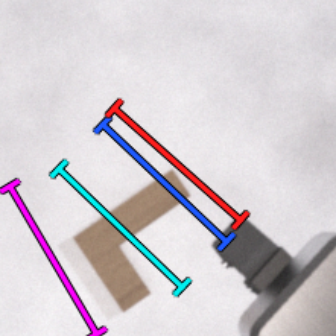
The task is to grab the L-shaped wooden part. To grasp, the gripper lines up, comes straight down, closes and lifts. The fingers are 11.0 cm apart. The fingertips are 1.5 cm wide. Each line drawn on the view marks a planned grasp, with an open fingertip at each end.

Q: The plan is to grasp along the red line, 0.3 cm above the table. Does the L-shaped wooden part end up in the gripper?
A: No.
